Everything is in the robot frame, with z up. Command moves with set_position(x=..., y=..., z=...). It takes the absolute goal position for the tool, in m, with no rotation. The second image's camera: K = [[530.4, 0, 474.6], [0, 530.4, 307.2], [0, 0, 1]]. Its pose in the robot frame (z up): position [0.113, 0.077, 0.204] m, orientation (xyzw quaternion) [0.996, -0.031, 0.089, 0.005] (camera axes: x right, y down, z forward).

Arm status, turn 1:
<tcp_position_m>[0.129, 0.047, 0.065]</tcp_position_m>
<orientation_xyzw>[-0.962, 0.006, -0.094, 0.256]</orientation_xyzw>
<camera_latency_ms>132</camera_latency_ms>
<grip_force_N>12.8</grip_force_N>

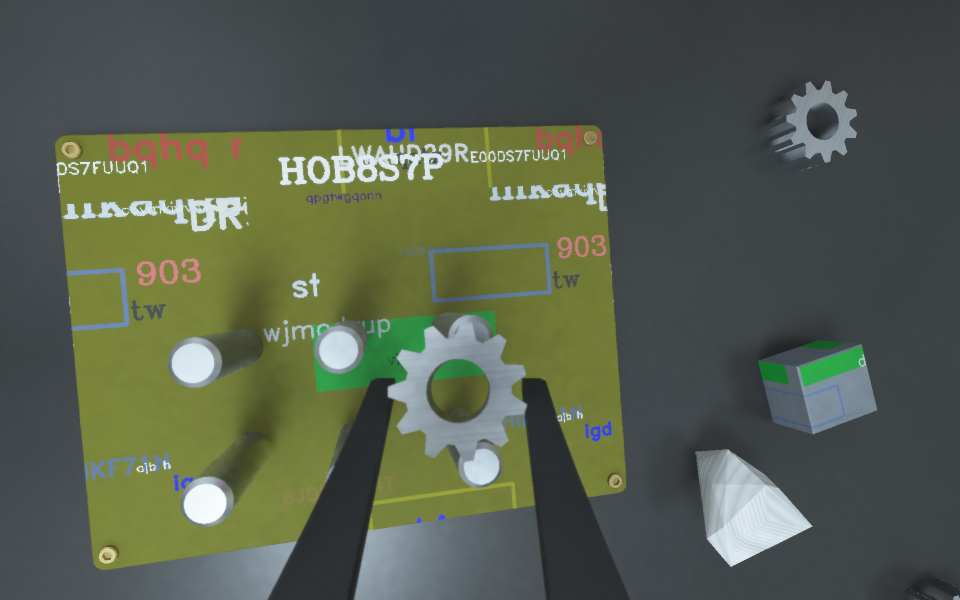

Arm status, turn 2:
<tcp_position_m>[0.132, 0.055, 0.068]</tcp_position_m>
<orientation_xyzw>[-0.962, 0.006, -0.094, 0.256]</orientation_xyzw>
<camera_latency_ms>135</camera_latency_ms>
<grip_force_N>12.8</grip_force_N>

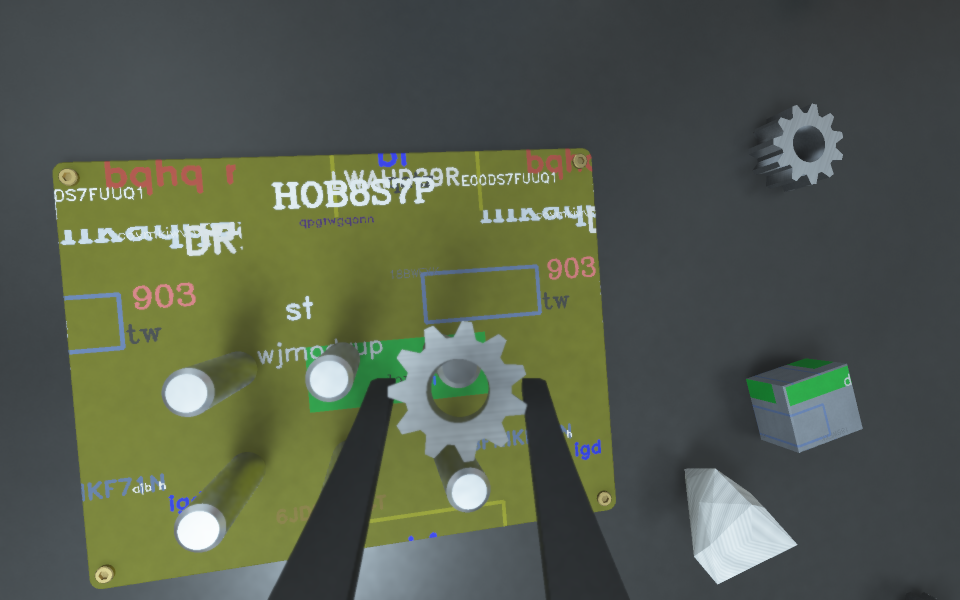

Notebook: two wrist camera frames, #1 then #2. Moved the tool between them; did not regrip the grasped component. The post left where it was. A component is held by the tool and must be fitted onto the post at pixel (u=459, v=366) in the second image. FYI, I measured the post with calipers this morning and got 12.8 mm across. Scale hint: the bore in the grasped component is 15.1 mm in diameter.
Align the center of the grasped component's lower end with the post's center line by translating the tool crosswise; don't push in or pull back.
set_position(x=0.134, y=0.060, z=0.068)
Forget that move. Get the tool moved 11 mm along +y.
set_position(x=0.132, y=0.066, z=0.068)
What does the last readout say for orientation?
[-0.962, 0.006, -0.094, 0.256]
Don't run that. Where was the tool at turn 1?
[0.129, 0.047, 0.065]
